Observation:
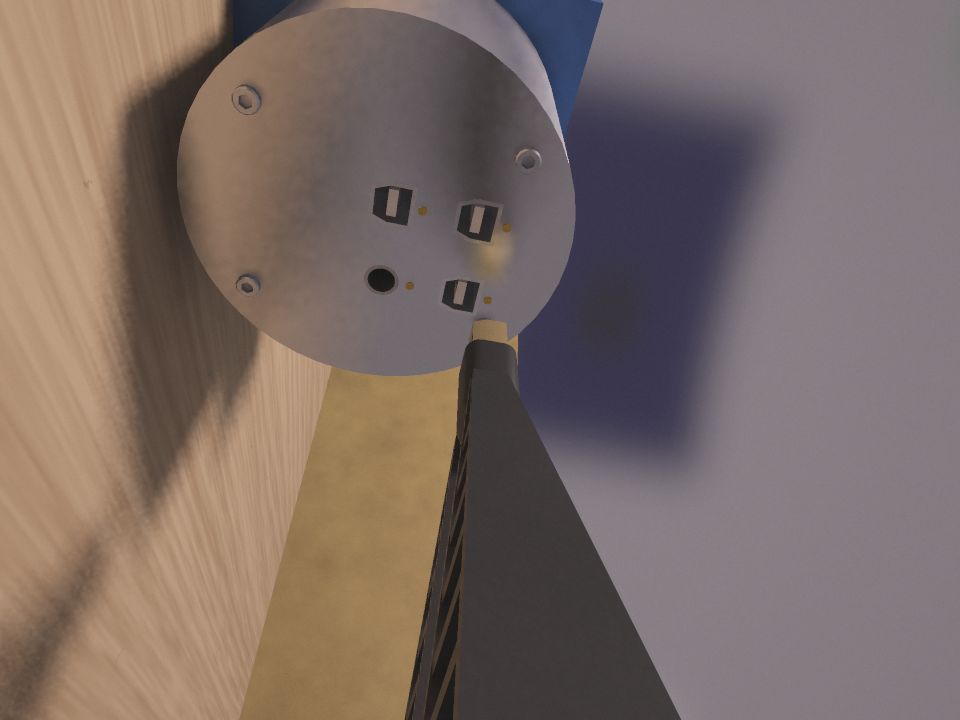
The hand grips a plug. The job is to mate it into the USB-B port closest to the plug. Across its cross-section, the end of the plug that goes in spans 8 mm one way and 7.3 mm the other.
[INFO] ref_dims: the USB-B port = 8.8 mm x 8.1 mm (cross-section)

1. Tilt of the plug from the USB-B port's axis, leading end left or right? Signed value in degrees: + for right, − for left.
-0.7
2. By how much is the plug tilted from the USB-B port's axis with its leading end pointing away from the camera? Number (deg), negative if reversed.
3.5
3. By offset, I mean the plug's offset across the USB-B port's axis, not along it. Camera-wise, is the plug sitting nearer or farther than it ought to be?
farther
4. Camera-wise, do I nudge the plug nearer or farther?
nearer
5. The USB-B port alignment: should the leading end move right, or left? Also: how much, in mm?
left, 6.6 mm
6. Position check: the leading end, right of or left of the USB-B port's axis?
right
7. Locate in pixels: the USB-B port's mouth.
(460,294)
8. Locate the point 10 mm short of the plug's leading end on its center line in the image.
(487,359)
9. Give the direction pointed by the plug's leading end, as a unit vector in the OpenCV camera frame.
[0.00, -0.57, 0.82]
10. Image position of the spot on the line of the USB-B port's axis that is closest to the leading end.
(457,329)
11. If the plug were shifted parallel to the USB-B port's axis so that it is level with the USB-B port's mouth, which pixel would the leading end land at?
(487,299)
